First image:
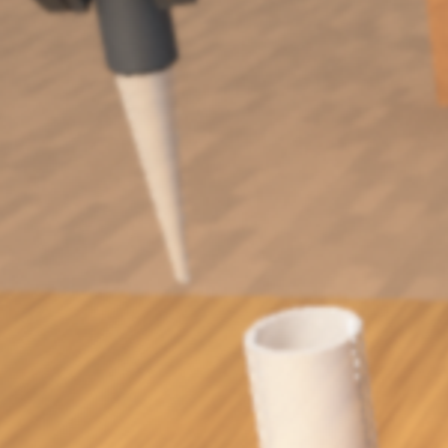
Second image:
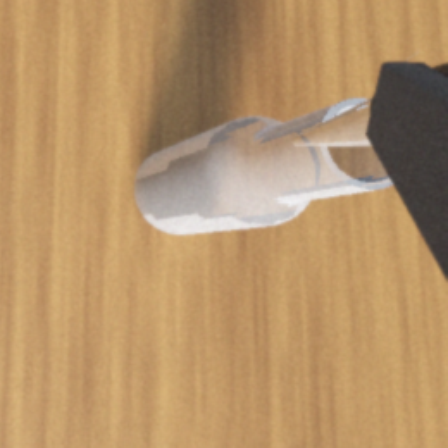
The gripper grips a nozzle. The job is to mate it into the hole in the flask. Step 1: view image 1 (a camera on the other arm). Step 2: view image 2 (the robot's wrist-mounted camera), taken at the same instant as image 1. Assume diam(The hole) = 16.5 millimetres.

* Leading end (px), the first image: [183, 280]
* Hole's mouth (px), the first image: [302, 330]
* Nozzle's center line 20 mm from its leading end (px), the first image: [162, 166]
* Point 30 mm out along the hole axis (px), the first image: [278, 157]
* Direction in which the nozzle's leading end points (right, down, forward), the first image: [0.12, 0.92, 0.37]
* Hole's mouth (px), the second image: [365, 143]
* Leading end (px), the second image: [296, 141]
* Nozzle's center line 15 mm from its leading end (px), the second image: [334, 132]
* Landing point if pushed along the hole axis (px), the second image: [275, 147]
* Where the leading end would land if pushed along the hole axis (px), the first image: [192, 333]

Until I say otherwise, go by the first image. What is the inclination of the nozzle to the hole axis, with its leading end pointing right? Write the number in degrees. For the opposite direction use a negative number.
1

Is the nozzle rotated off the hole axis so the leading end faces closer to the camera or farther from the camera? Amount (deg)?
1 degree farther

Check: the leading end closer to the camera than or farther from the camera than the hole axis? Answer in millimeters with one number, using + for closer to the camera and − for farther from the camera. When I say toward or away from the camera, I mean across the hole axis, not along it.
-6.3

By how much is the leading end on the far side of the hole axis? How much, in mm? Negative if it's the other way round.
6.3
